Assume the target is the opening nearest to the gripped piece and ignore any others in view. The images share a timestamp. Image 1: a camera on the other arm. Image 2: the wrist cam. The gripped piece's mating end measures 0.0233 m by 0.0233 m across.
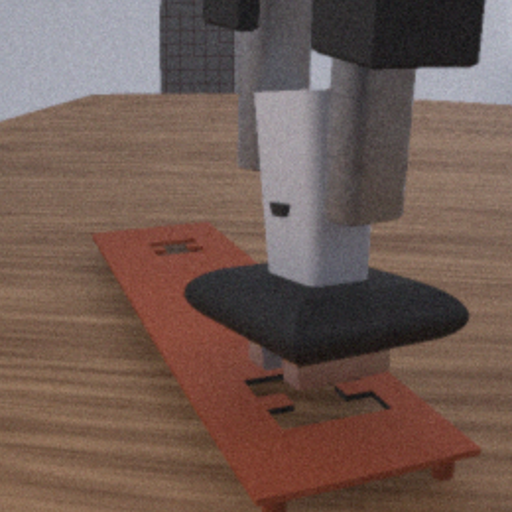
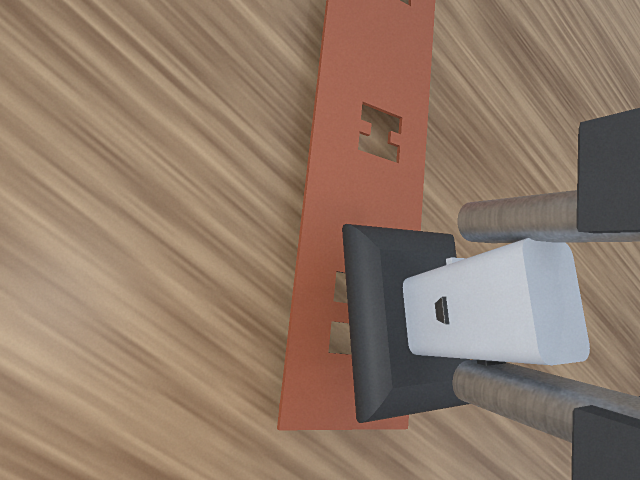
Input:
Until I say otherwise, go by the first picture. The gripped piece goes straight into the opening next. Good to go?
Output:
Not yet. Tilt the gripped piece's back end 6° closer to the camera, pivoting on its tip. Turn it 7° clockwise, as seen from its back end. Shift the gripped piece 1 mm farther from the camera. Then slide it straight in.

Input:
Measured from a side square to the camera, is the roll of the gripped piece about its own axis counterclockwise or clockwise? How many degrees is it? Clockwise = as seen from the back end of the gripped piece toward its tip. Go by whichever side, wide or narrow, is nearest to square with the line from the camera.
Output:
31° counterclockwise
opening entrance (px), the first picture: (315, 394)
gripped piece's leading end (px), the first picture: (318, 367)
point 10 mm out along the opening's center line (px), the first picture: (315, 354)
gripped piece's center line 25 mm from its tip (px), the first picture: (316, 259)
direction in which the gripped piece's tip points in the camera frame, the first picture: [0.00, 0.97, 0.25]
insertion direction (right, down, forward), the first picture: [-0.03, 0.94, 0.35]
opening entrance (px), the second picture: (365, 315)
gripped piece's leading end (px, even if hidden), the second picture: (378, 320)
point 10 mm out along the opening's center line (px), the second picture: (383, 316)
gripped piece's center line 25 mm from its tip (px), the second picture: (433, 314)
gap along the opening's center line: 7 mm
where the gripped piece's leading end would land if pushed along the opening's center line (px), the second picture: (365, 320)
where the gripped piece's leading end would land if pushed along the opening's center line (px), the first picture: (317, 396)
